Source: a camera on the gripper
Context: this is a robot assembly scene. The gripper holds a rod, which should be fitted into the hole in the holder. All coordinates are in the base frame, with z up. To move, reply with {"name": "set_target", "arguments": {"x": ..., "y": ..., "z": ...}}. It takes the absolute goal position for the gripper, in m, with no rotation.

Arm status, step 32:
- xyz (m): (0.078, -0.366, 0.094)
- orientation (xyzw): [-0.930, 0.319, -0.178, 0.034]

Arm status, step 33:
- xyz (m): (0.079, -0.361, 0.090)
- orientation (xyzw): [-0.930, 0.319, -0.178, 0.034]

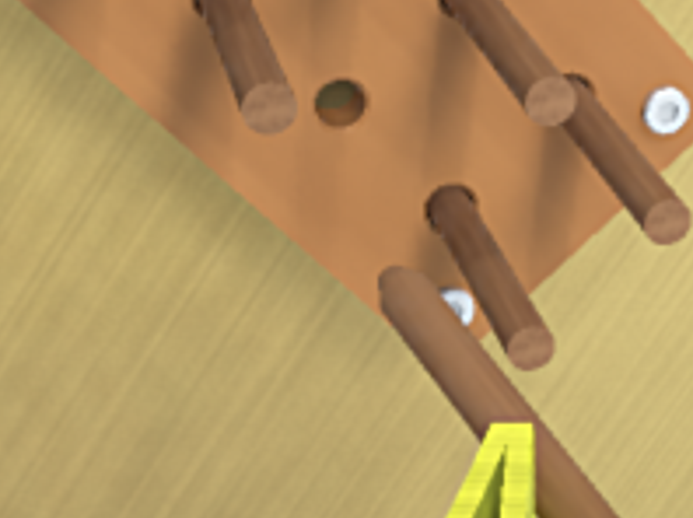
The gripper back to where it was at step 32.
{"name": "set_target", "arguments": {"x": 0.078, "y": -0.366, "z": 0.094}}
